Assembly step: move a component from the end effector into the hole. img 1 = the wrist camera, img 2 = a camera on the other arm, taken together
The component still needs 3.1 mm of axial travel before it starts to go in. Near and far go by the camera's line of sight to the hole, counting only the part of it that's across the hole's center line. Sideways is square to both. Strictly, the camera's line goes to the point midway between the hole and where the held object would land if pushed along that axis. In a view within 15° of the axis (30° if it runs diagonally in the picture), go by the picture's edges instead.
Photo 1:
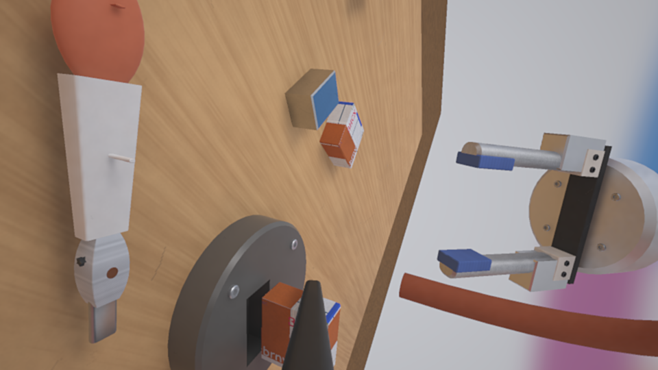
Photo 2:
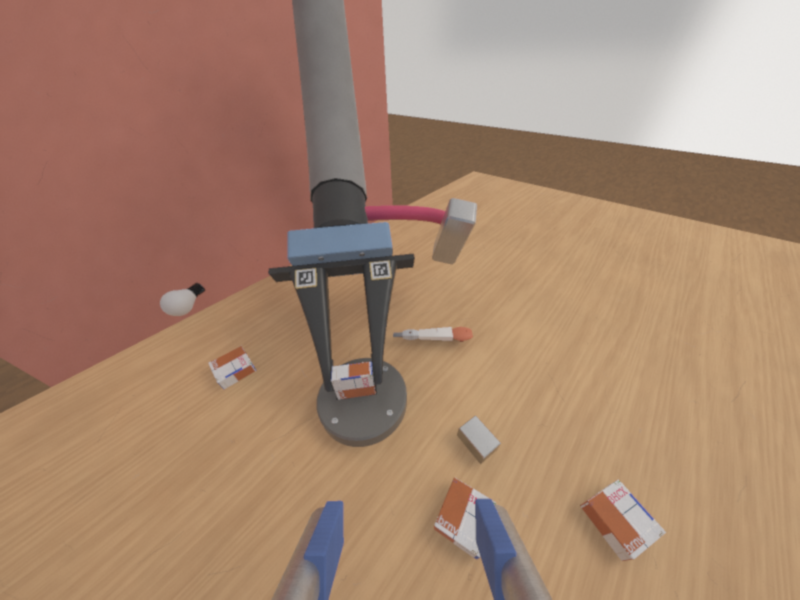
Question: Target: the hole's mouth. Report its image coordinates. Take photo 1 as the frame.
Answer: (258, 322)

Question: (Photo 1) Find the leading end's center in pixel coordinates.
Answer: (269, 319)

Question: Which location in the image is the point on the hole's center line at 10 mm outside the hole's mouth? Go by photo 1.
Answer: (279, 331)

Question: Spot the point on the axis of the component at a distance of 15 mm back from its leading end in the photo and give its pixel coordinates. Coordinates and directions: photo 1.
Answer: (300, 332)

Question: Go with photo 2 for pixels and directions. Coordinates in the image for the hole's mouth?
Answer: (356, 388)

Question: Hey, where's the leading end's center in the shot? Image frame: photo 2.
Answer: (356, 390)

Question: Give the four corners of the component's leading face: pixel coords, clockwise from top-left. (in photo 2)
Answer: (339, 386), (373, 382), (374, 394), (339, 399)

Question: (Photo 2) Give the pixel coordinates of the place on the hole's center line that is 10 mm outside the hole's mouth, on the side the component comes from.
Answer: (355, 382)

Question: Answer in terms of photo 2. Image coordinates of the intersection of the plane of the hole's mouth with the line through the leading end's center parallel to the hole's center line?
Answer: (357, 392)

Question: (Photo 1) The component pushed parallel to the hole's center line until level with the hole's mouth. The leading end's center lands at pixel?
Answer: (263, 316)

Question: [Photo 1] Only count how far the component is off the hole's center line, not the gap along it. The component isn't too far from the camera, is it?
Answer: Yes, it is.

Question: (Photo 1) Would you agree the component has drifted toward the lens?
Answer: No
